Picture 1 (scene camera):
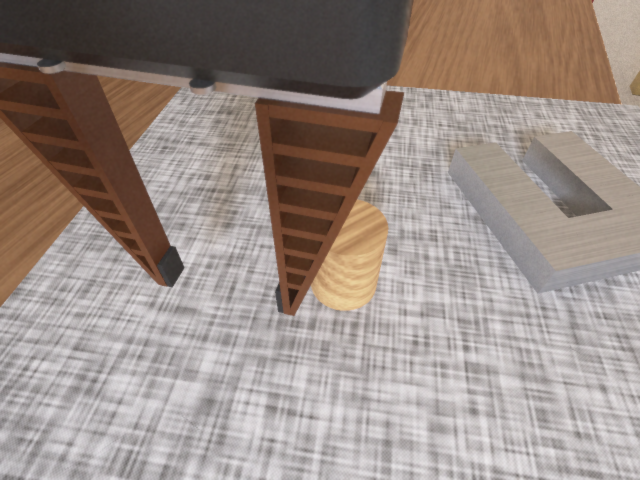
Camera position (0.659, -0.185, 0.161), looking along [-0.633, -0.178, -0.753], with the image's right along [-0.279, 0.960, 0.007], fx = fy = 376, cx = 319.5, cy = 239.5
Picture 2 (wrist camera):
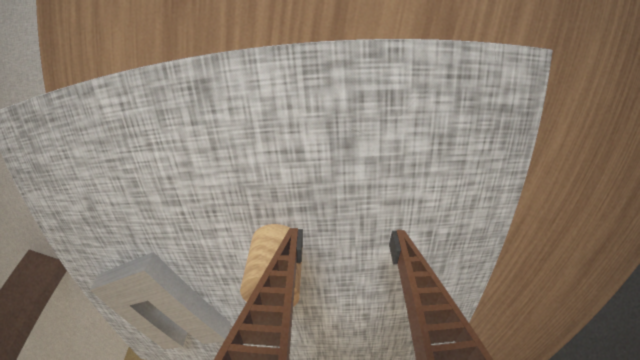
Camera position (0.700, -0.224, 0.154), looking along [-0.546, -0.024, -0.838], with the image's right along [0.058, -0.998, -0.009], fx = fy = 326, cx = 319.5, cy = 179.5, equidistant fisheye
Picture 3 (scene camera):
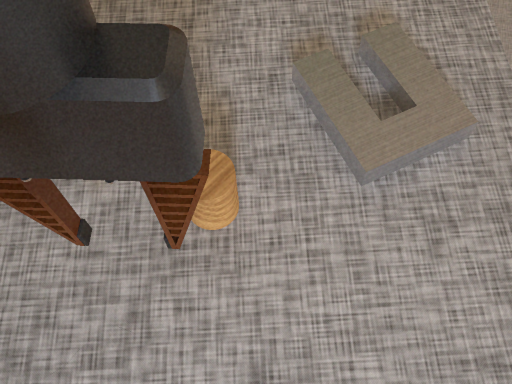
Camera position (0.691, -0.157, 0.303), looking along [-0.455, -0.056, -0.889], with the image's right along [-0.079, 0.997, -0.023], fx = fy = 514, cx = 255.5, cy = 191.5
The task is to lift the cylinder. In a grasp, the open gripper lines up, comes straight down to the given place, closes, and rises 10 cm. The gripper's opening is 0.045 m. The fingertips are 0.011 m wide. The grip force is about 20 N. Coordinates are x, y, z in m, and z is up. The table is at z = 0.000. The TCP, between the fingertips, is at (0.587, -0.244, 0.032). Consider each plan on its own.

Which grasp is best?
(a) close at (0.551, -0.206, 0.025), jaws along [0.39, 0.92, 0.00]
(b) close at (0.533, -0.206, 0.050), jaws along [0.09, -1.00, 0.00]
(a)

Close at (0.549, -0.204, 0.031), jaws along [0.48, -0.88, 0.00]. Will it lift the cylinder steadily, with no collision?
Yes.

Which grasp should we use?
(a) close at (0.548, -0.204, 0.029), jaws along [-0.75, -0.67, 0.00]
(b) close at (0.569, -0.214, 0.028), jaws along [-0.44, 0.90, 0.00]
(a)

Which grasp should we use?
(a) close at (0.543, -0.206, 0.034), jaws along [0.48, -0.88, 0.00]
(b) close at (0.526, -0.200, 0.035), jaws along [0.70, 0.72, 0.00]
(a)

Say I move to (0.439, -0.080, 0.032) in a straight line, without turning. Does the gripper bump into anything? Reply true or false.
true

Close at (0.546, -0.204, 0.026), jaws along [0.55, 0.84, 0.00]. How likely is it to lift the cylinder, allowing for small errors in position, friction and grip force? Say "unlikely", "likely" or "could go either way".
likely

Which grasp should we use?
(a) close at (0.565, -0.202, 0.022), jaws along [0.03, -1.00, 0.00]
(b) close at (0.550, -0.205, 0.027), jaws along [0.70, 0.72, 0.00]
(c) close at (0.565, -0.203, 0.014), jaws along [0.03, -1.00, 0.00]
(b)

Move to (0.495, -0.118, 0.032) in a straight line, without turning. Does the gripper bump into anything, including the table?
Yes
